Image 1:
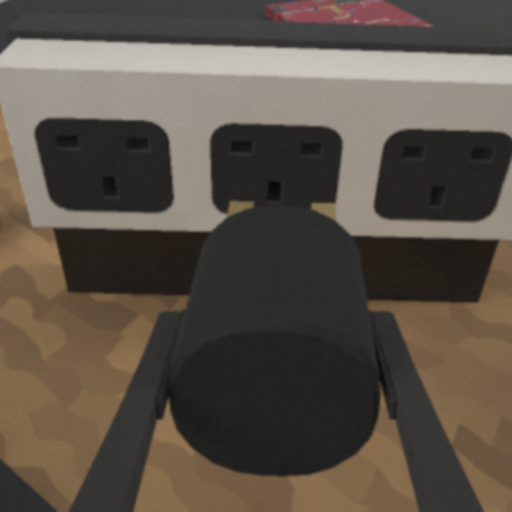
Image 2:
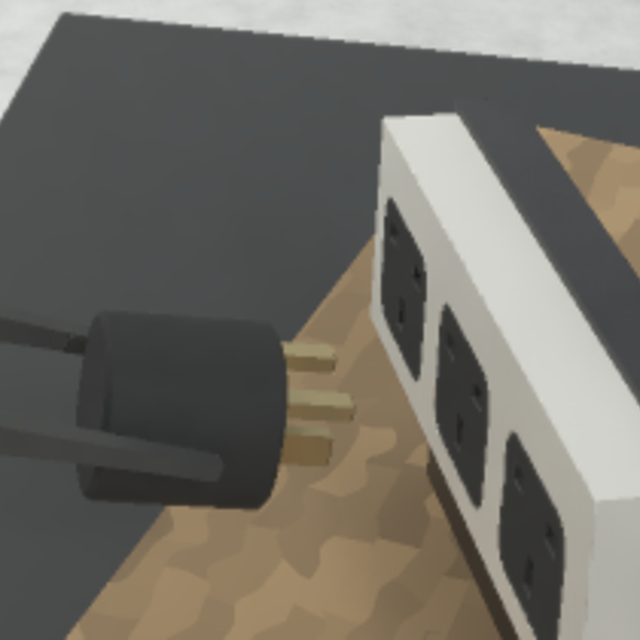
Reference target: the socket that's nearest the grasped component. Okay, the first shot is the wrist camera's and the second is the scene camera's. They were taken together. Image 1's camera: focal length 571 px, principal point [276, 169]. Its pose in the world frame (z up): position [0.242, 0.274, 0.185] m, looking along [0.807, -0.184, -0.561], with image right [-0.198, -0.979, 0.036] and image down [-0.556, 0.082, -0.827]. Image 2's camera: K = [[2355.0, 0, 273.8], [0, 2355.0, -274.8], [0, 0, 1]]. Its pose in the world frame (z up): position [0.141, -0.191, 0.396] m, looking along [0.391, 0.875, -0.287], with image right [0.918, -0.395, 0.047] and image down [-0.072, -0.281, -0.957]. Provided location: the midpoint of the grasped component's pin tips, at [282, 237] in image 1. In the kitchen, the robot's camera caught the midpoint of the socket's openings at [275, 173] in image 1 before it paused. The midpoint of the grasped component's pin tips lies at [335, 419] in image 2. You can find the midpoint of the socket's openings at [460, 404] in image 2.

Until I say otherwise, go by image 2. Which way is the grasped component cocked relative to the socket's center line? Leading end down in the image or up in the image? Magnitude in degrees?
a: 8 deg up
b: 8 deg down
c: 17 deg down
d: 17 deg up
b
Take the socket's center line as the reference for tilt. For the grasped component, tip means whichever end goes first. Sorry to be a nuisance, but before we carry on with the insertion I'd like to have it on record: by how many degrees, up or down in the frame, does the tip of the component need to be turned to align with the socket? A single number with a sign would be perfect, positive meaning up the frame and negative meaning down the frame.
+8°
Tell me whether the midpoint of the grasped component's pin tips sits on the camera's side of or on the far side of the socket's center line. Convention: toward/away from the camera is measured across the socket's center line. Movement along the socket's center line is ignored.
Camera's side
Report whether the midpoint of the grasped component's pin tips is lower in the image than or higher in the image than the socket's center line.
Lower
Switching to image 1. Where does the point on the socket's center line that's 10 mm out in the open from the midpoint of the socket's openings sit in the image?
[275, 191]
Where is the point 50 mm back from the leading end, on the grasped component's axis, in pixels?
[275, 373]
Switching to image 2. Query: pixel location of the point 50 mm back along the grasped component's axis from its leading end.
[127, 405]
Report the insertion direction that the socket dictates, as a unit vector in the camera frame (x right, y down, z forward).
[0.98, -0.02, 0.21]
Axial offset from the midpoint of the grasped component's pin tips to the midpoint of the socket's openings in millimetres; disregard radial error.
31 mm
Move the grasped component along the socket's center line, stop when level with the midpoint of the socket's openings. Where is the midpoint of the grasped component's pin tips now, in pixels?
[463, 409]
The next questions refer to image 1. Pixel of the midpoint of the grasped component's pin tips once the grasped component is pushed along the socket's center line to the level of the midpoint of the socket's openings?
[281, 173]
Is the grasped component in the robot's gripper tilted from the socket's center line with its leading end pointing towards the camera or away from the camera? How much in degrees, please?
Away, 8 deg
